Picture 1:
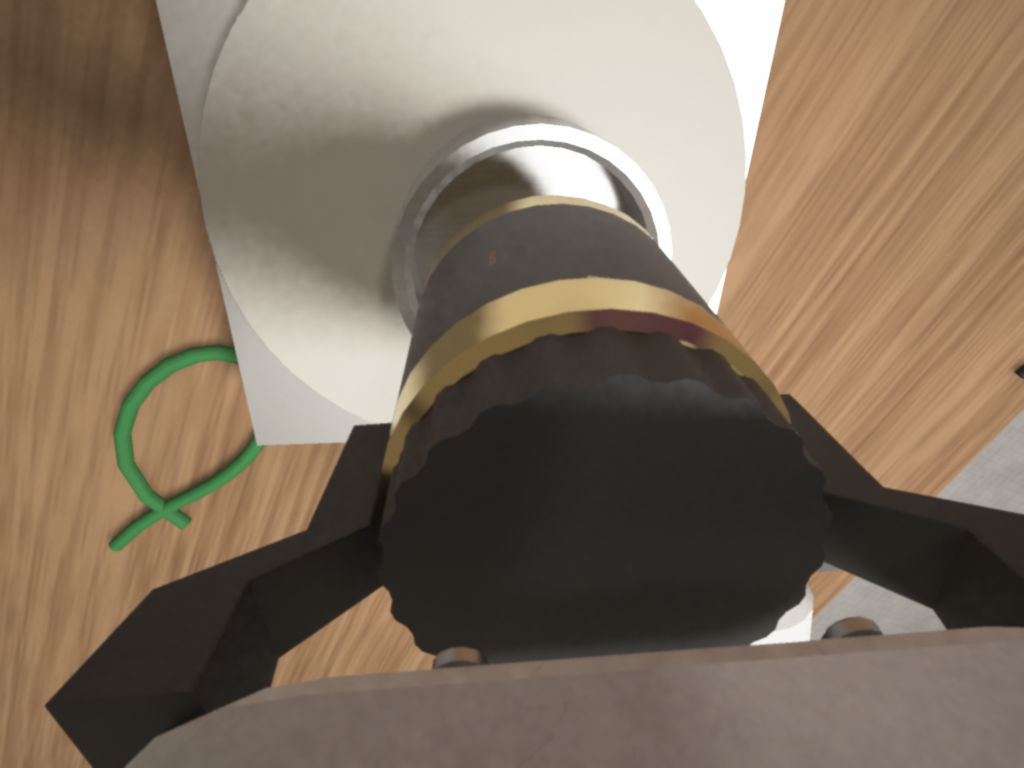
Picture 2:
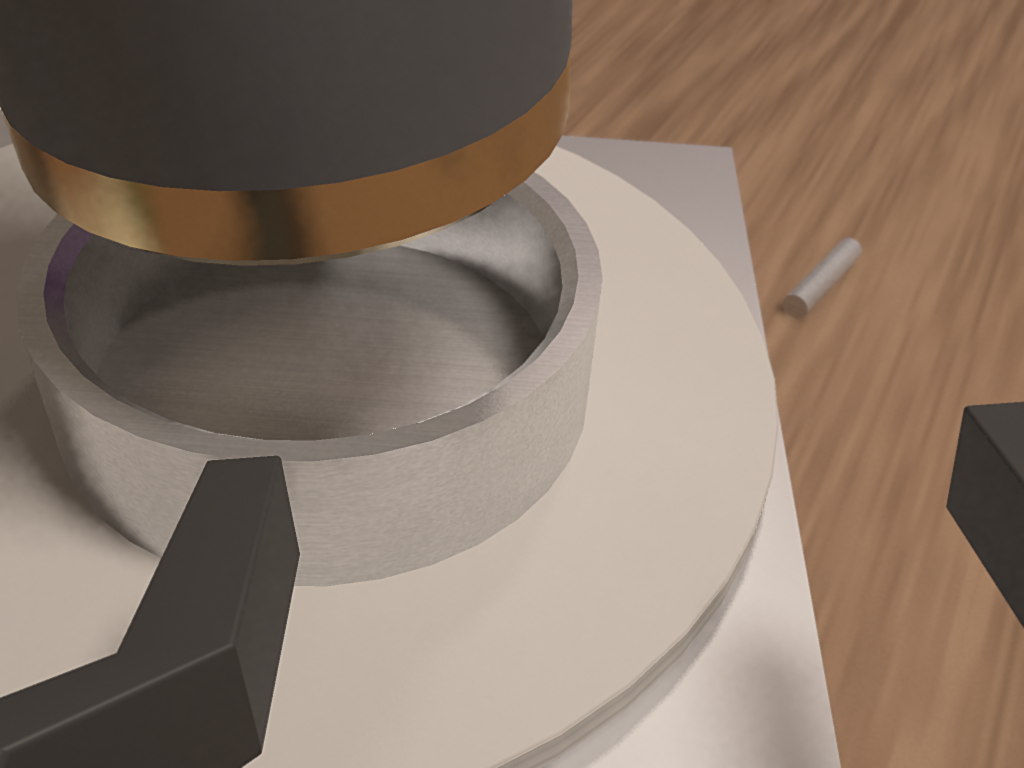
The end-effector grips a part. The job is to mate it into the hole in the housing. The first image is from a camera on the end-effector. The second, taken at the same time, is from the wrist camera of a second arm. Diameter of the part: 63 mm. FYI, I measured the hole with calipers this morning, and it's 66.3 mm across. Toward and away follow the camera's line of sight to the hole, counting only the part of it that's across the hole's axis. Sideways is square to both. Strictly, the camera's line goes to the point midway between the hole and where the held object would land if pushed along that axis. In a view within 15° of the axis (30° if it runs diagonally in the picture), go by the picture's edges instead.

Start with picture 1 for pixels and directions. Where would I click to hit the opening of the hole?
(534, 276)
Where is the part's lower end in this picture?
(548, 324)
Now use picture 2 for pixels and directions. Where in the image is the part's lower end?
(303, 119)
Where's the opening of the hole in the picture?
(319, 257)
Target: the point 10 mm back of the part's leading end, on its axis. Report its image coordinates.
(290, 39)
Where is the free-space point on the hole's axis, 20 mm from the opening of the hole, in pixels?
(307, 123)
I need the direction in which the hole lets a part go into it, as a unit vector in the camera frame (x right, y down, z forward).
[-0.05, 0.74, 0.67]
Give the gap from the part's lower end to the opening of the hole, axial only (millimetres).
22.8 mm
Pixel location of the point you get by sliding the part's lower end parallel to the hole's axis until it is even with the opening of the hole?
(317, 275)
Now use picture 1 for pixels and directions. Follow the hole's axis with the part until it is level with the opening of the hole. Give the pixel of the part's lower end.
(535, 290)
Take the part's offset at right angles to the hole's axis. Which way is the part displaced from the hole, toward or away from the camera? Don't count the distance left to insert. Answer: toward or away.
away
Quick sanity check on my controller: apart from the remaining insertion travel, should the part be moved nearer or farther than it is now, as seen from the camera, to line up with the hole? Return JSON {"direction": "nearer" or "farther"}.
{"direction": "nearer"}
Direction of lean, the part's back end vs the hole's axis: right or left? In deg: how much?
Left, 3°
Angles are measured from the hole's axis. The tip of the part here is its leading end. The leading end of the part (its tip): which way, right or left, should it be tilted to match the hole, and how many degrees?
Left, 3°
